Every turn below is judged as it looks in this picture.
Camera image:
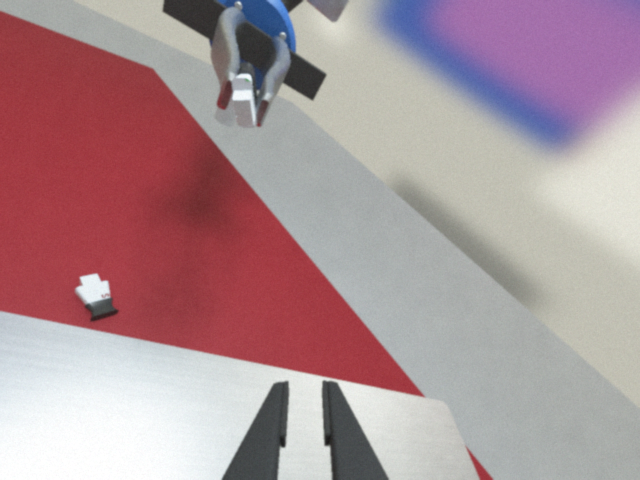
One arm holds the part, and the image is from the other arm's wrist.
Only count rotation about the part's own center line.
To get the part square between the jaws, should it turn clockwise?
Yes
